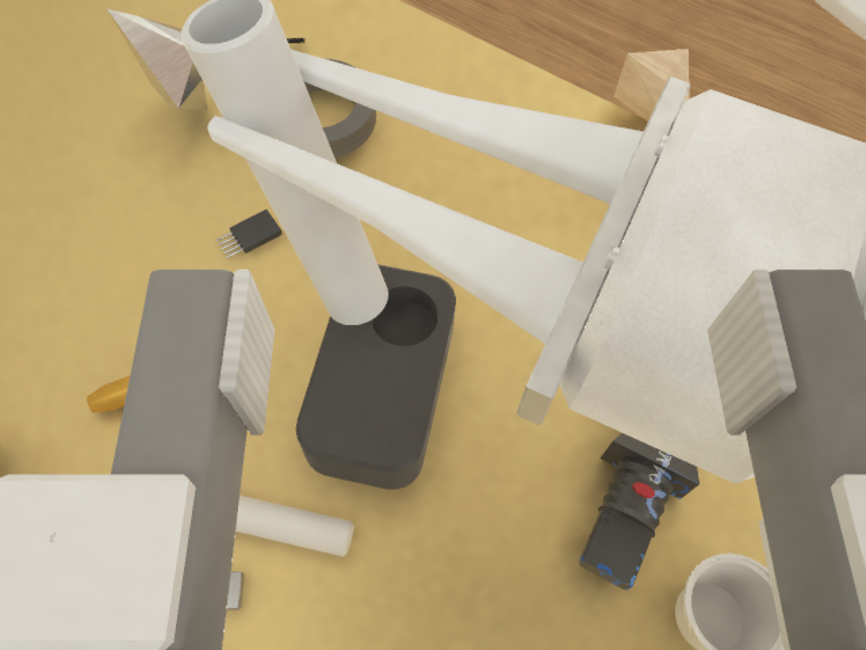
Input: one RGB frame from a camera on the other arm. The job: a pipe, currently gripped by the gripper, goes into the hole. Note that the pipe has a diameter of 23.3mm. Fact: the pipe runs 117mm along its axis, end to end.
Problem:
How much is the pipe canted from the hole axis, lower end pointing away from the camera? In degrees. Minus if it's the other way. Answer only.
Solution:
-7

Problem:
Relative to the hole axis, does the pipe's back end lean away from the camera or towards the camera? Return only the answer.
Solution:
away

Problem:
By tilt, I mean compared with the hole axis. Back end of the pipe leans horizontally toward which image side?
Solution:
Left

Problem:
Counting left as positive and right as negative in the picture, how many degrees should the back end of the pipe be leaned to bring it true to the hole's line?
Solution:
-11°

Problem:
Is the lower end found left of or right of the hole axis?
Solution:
left

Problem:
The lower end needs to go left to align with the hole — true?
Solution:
no
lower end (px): [357, 298]
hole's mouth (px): [404, 315]
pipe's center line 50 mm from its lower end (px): [314, 207]
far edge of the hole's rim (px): [401, 286]
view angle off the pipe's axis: 39 degrees
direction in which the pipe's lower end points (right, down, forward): [0.19, 0.56, 0.81]
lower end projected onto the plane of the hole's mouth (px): [359, 315]
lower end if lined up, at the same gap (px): [403, 298]
